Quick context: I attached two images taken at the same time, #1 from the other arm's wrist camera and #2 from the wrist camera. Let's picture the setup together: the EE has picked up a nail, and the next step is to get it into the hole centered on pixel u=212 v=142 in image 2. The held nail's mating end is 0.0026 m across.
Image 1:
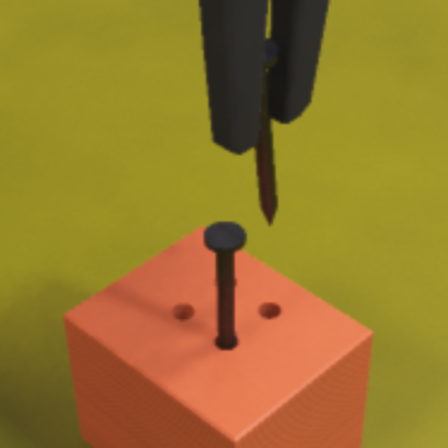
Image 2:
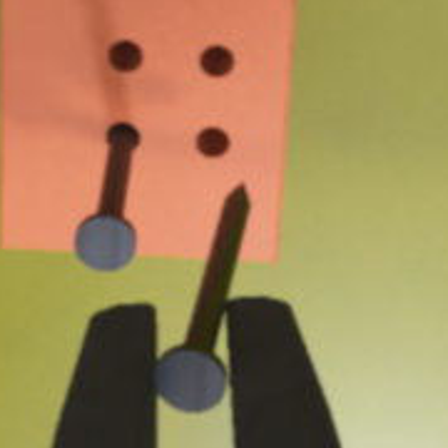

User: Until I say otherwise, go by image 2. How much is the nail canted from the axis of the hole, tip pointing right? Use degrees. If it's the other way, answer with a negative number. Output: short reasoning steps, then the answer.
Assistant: Tip at x=242, y=183
30 mm back along its center line: x=191, y=375
If it were straight, that would be at x=238, y=376
The difference has a component of 46.5 px left
At about 12.78 px/mm, that's 46.5 / 12.78 = 3.6 mm
Its rear end leans asin(3.6 / 30) = 7° that way, so its tip points right
Answer: 7

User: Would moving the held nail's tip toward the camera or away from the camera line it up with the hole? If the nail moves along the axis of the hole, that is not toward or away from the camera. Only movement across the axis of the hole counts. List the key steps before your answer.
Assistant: Image 2: tip at x=242, y=183, hole at x=212, y=142
Image 1: tip at x=270, y=224, hole at x=269, y=310
Let g be the gap along the axis, d the offset away from image 2's camera, and s the offset to the right in image 2
s ≈ 3.2 mm
In image 2 it looks 3.7 mm out along the axis: 0.48 g + 0.88 d - 0.02 s = 3.7
In image 1 it looks 12.5 mm out along the axis: 0.72 g - 0.46 d + 0.52 s = 12.5
Solving: g = 13.2 mm, d = -2.9 mm
Answer: away

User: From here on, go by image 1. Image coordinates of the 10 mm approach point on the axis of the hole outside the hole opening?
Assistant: x=270, y=260

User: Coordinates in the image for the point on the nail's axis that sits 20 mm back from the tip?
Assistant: x=261, y=118

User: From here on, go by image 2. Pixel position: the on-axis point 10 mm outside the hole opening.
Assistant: x=209, y=191

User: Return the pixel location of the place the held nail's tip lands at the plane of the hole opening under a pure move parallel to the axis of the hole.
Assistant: x=244, y=118

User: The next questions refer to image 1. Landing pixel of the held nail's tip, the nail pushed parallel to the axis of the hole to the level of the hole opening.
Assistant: x=269, y=291

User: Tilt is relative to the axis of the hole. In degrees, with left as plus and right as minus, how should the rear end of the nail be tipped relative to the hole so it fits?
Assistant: -4°

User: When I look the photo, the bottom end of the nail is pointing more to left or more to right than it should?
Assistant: right
